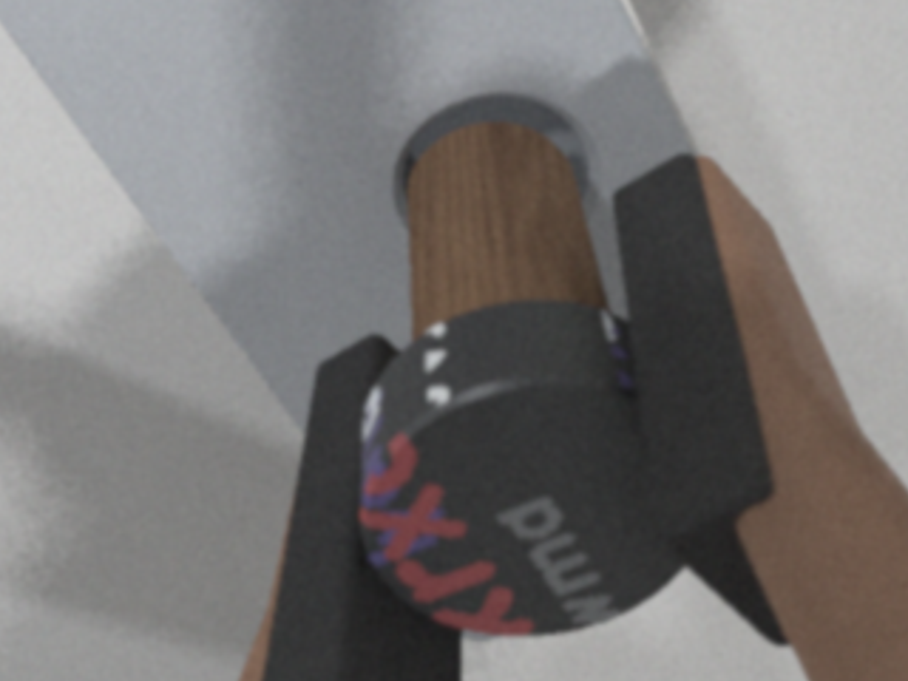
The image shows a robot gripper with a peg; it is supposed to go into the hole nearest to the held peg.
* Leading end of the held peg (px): (491, 194)
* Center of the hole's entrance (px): (497, 184)
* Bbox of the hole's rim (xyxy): [403, 102, 591, 260]
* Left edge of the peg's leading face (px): (408, 208)
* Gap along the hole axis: 1.5 mm
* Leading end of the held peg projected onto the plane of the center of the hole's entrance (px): (490, 187)
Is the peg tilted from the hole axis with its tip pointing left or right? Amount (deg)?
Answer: 1° right
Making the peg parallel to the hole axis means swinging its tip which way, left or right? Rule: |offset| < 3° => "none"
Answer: none
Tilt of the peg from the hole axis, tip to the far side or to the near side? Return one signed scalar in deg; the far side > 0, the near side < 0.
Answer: 0
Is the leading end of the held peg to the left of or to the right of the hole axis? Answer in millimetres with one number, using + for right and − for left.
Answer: -0.9
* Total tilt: 1°
